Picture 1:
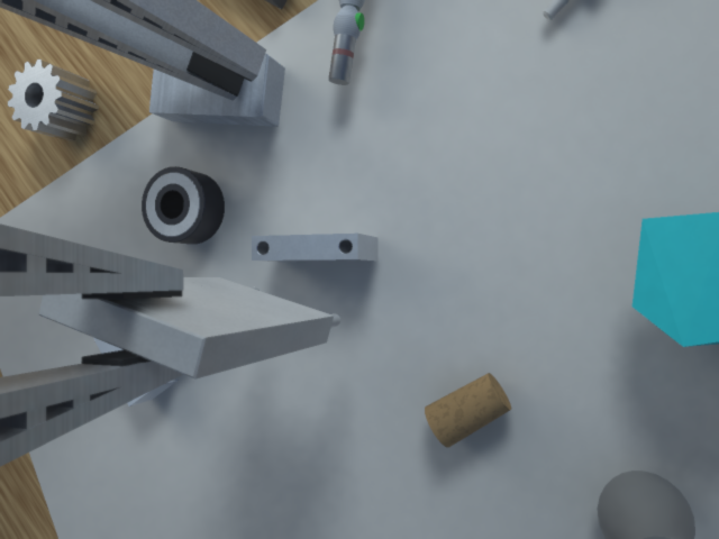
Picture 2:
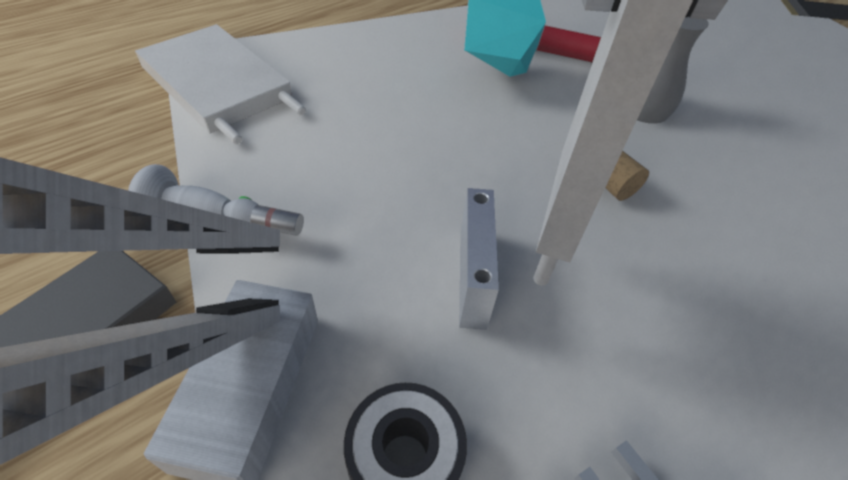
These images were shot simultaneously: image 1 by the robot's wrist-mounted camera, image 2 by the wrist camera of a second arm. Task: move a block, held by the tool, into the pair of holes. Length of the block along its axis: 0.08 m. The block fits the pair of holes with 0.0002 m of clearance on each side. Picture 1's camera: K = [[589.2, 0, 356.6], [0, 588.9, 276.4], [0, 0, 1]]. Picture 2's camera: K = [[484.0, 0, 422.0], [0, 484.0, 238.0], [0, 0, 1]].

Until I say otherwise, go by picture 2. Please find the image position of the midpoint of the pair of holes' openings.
(481, 234)
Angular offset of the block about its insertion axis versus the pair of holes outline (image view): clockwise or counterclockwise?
clockwise
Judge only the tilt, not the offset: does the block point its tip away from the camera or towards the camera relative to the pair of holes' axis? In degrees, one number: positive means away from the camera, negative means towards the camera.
0
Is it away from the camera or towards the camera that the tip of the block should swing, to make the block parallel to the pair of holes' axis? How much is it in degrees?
0 deg
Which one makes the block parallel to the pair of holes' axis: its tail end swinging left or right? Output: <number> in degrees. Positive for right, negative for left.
0
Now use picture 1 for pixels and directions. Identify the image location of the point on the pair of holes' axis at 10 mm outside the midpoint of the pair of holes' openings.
(289, 245)
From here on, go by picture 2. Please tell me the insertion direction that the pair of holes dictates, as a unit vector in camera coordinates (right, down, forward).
[-0.05, 0.64, 0.77]
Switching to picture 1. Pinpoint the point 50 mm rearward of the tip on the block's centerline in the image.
(205, 316)
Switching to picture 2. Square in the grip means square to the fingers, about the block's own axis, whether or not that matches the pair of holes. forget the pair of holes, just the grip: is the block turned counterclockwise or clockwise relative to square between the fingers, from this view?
clockwise
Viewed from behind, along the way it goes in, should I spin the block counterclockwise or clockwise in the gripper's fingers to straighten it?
counterclockwise
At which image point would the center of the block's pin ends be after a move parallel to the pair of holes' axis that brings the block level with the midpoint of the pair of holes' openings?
(548, 245)
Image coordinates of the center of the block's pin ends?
(550, 240)
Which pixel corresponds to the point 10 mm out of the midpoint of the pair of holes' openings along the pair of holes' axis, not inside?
(486, 210)
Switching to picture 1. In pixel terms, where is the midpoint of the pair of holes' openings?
(303, 247)
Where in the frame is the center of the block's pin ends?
(294, 306)
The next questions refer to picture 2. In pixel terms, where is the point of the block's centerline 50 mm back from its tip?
(611, 84)
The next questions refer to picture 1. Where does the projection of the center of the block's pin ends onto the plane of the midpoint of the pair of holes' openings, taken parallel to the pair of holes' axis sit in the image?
(297, 306)
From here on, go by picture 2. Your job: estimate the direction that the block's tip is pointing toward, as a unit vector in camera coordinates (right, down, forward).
[-0.05, 0.64, 0.77]
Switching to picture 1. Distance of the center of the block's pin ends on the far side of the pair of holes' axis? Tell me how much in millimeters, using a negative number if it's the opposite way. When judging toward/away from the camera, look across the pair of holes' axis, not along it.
2
